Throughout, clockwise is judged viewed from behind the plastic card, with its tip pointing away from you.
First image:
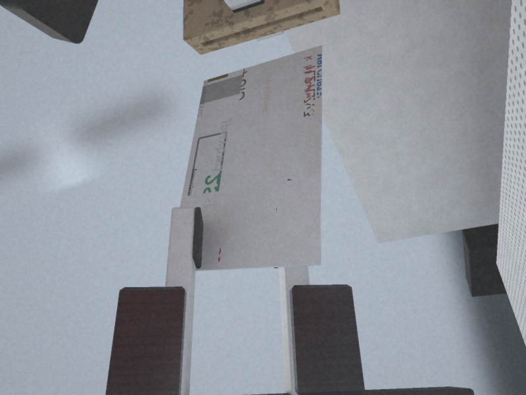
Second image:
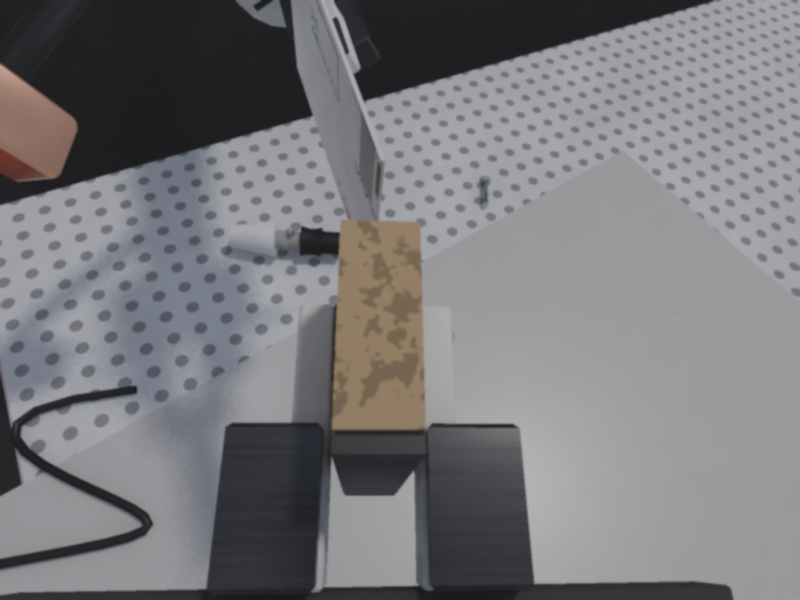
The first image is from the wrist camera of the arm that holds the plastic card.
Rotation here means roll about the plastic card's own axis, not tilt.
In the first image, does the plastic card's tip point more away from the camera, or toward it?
away
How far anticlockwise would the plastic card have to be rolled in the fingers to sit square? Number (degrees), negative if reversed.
-30
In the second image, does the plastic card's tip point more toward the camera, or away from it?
toward
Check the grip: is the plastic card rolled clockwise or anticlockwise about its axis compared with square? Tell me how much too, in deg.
30° anticlockwise
